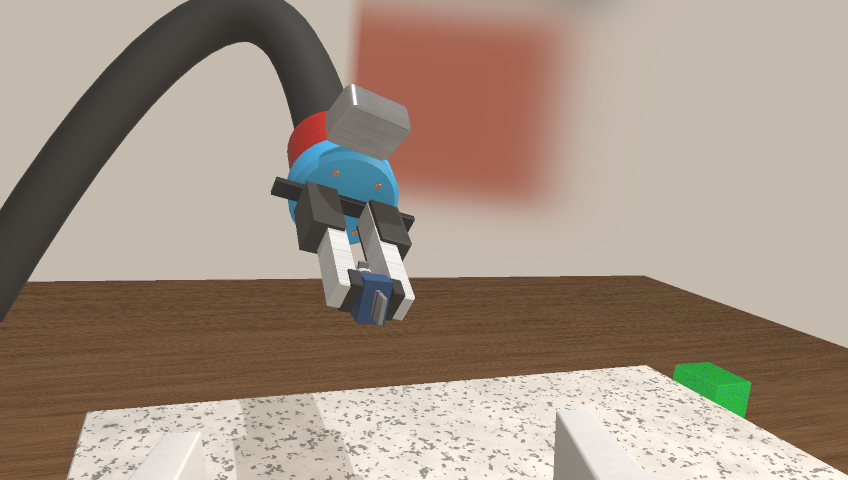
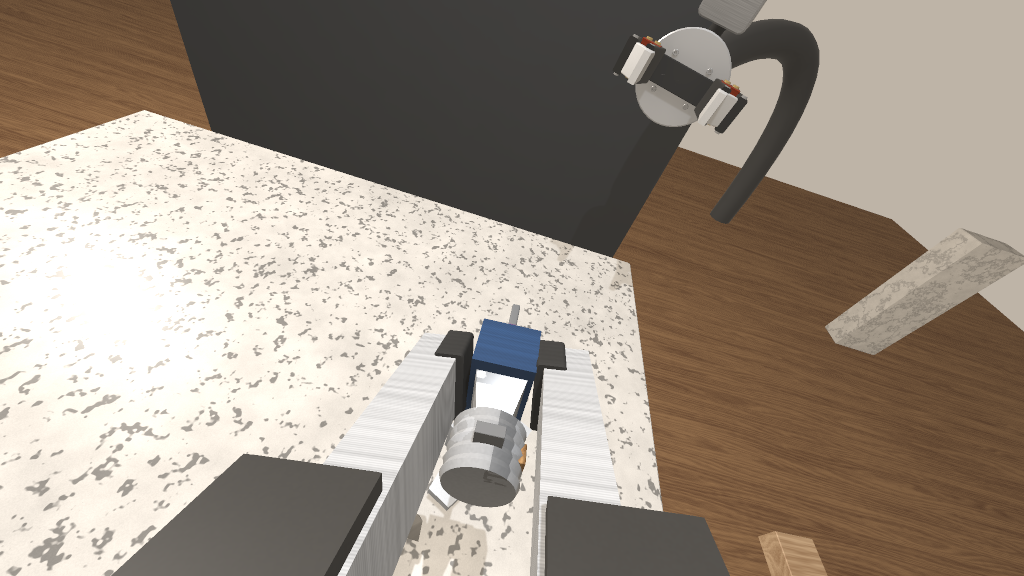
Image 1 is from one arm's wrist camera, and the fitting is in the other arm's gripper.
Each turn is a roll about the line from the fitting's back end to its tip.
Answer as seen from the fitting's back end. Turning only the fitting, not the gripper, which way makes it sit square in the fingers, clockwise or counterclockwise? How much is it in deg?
counterclockwise, 7°
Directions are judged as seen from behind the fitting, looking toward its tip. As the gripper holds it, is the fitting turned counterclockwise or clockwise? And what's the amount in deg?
clockwise, 7°
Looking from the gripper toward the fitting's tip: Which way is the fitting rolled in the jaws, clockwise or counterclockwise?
clockwise
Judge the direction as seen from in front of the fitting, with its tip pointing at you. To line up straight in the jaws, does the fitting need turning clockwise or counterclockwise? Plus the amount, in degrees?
clockwise, 7°
